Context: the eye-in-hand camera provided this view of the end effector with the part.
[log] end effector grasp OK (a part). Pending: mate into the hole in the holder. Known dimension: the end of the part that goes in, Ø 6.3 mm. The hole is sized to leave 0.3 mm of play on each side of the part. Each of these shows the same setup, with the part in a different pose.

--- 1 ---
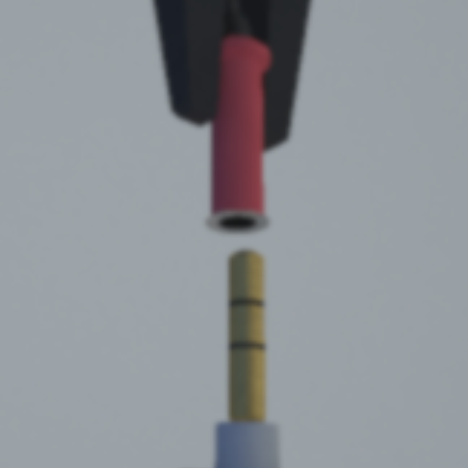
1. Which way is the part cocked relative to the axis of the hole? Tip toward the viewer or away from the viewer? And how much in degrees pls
Toward, 4°

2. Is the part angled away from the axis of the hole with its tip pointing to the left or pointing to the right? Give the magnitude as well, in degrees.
0°

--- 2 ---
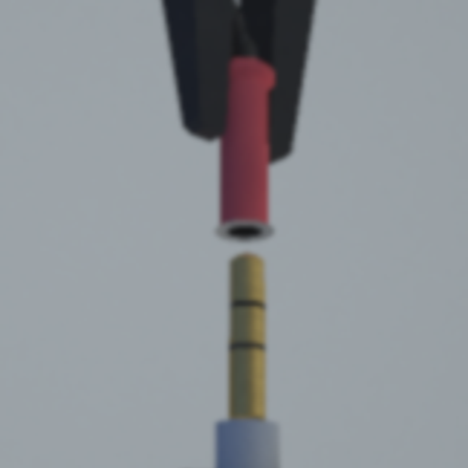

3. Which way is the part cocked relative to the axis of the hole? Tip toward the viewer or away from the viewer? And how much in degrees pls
0°

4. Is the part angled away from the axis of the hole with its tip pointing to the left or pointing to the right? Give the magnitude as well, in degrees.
0°

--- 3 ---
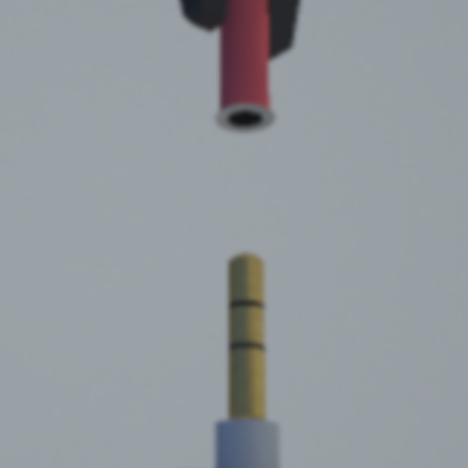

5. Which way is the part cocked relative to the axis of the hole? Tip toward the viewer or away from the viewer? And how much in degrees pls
0°

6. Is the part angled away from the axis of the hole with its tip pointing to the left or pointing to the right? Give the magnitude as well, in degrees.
0°

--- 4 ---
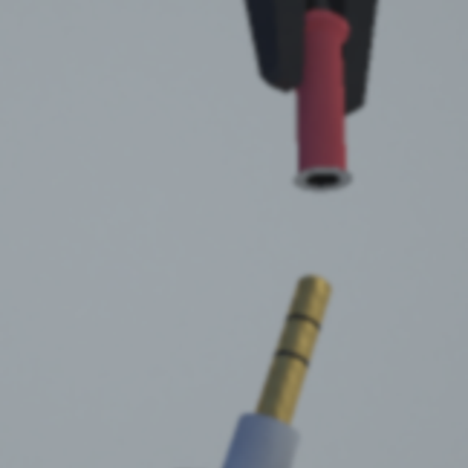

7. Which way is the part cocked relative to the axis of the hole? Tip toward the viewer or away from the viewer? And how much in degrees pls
Away, 12°

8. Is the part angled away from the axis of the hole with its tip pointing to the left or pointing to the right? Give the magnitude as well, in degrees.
Right, 17°

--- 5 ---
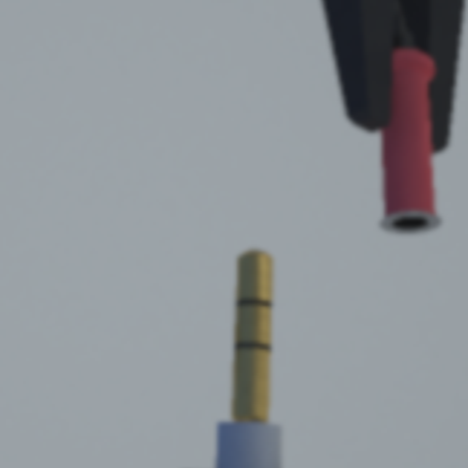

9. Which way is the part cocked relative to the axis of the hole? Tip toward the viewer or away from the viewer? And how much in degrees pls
Toward, 4°

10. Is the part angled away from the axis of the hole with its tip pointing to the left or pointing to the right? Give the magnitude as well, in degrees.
Right, 2°
